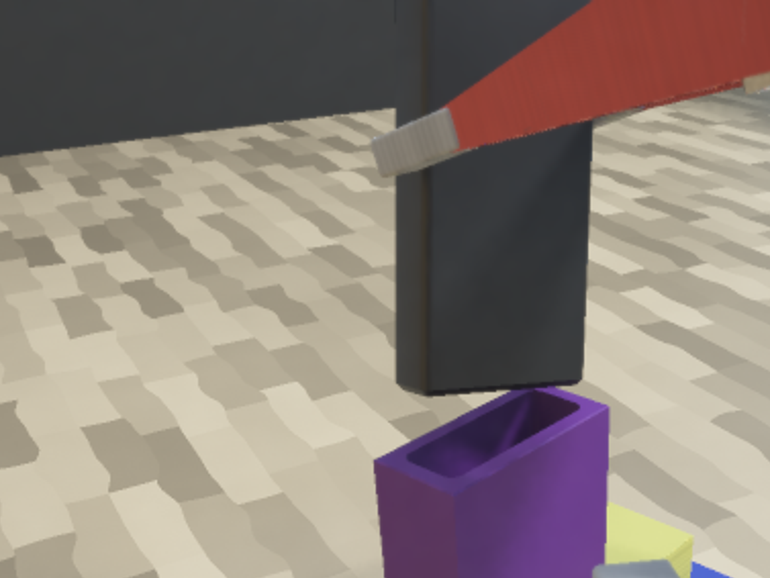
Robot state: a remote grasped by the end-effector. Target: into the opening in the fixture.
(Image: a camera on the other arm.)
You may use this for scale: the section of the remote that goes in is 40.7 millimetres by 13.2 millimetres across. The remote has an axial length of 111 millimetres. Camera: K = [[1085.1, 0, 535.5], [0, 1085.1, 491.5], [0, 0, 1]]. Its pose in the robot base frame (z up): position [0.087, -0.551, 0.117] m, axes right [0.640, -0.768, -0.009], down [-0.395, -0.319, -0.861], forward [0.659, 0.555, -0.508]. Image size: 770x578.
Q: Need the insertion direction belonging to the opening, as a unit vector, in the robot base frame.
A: [0.00, 0.00, -1.00]
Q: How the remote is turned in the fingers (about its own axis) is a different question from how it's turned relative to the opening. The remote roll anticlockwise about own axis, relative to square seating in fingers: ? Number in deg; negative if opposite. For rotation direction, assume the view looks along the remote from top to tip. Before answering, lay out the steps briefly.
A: Across its tip, its midline runs from [414, 393] to [562, 382]
Square in the fingers, that would run from [427, 396] to [549, 379]
So it's rolled about 14° clockwise
Answer: -14
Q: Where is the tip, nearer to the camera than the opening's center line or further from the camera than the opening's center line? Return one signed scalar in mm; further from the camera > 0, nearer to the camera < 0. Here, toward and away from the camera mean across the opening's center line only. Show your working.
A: Tip at [492, 387], opening at [496, 430]
Gap along the axis ≈ 7.6 mm
Pushed straight in, it lands at [493, 419]
Its miss has a component of 11.3 px further from the camera
Scale that way ≈ 2.13 px/mm
Offset = 11.3 / 2.13 = 5.3 mm
Answer: 5.3
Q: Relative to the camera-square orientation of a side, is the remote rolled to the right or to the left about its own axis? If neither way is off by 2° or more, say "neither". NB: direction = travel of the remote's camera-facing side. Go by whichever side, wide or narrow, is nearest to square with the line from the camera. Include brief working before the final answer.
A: Across its tip, its midline runs from [414, 393] to [562, 382]
Square to the camera, that would run from [402, 385] to [580, 389]
So it's rolled about 34° to the right
Answer: Right
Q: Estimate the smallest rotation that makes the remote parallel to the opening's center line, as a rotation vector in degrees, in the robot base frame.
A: [9, -14, 0]
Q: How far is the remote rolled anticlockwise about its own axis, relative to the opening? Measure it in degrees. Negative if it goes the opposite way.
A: -14
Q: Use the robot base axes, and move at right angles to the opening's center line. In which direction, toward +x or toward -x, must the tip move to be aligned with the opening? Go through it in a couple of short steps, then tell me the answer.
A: Move to the right ≈ 0.7 mm, along [0.68, -0.74, 0.00]
Move further from the camera ≈ -5.3 mm, along [0.74, 0.68, 0.00]
x: 0.7 × 0.68 + -5.3 × 0.74 = -3.4 mm
Answer: -x
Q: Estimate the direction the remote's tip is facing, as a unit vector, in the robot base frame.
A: [-0.24, -0.15, -0.96]
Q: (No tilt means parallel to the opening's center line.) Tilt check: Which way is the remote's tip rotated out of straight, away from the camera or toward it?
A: The tip is rotated 16° toward the camera.
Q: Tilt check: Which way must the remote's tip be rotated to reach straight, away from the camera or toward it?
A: The tip must be rotated 16° away from the camera.
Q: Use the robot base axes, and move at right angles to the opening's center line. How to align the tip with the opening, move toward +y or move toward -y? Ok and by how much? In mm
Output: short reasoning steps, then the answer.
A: Move to the right ≈ 0.7 mm, along [0.68, -0.74, 0.00]
Move further from the camera ≈ -5.3 mm, along [0.74, 0.68, 0.00]
y: 0.7 × -0.74 + -5.3 × 0.68 = -4.1 mm
Answer: -y, 4.1 mm
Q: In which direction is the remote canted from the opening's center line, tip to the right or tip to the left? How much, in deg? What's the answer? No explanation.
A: Left, 3°
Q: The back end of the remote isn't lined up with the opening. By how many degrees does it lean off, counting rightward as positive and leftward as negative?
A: +3°
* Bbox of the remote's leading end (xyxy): [402, 379, 577, 397]
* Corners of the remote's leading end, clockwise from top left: [402, 390], [549, 379], [577, 385], [427, 397]
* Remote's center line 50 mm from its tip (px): [496, 140]
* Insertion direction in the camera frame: [0.01, 0.86, 0.51]
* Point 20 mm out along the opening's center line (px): [493, 342]
